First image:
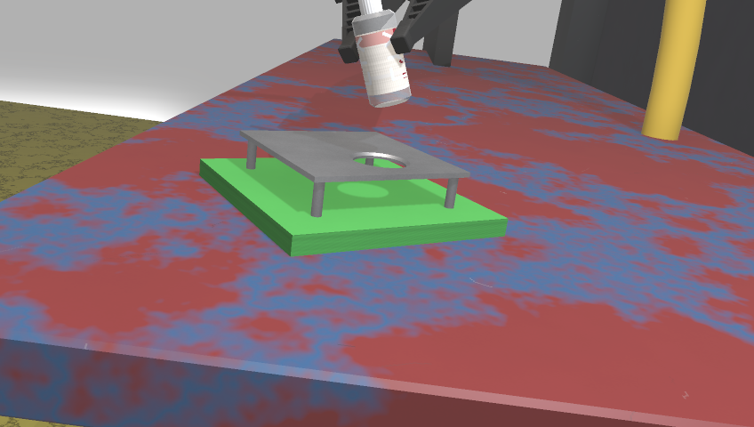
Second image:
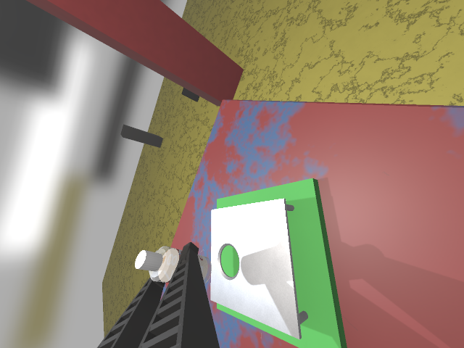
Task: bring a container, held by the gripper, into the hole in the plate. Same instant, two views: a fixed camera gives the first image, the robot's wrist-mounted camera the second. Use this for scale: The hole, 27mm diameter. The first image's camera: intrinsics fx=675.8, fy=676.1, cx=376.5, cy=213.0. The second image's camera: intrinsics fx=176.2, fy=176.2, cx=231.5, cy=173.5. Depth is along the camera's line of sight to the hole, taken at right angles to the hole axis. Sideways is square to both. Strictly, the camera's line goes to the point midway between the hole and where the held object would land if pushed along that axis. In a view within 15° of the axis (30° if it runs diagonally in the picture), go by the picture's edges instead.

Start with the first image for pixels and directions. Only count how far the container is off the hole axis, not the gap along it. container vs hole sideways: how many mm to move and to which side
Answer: 1.9 mm, left
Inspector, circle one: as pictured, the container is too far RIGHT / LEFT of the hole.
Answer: Right
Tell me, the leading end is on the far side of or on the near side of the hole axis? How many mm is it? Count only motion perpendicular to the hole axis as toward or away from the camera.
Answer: Far side, 3.5 mm
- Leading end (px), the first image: (391, 103)
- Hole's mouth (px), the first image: (379, 159)
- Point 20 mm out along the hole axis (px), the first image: (385, 120)
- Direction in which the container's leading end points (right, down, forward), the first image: [0.21, 0.93, 0.29]
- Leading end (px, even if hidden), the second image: (203, 270)
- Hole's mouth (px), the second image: (227, 261)
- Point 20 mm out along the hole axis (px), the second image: (210, 264)
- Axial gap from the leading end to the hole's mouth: 28.2 mm
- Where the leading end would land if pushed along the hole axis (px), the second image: (229, 265)
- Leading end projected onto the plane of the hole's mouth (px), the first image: (384, 158)
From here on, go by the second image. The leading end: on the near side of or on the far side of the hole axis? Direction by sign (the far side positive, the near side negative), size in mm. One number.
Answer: -1.1
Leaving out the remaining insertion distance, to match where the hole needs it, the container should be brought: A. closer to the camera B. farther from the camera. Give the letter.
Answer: B
